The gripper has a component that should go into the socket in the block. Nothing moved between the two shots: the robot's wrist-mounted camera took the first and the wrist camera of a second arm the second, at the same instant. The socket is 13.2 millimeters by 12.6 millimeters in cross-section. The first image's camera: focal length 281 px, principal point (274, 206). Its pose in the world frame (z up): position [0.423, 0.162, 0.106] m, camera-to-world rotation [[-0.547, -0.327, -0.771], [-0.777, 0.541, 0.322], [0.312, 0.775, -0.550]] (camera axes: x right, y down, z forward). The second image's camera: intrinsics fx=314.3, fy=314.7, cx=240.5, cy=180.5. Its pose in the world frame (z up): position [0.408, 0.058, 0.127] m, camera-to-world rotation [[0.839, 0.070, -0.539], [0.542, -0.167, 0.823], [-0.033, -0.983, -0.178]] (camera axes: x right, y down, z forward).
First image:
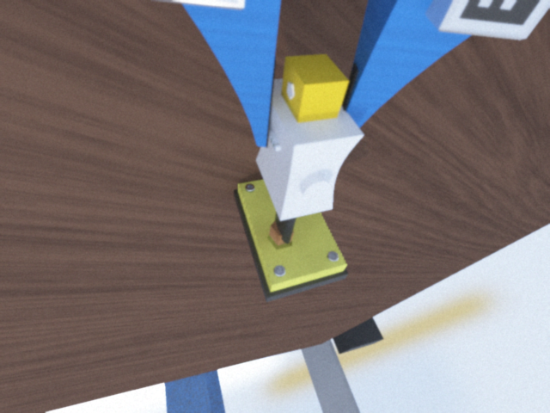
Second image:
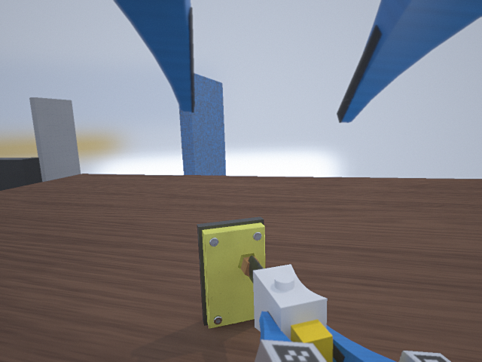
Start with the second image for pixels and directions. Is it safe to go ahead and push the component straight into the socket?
Yes. It's lined up and straight, so guide it straight in.
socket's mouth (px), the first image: (280, 238)
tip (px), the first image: (281, 235)
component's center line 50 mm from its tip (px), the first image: (296, 161)
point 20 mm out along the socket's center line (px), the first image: (285, 214)
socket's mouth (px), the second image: (247, 262)
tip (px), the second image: (249, 263)
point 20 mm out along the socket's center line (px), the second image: (258, 276)
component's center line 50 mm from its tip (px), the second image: (281, 307)
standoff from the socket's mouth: 2.3 mm
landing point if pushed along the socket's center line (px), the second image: (247, 262)
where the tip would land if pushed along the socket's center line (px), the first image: (280, 238)
